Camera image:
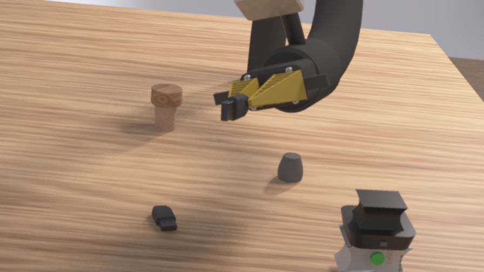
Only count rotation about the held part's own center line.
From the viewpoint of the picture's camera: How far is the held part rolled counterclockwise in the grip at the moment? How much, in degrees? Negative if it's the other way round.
-16
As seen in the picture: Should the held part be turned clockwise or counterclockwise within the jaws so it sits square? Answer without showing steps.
Counterclockwise
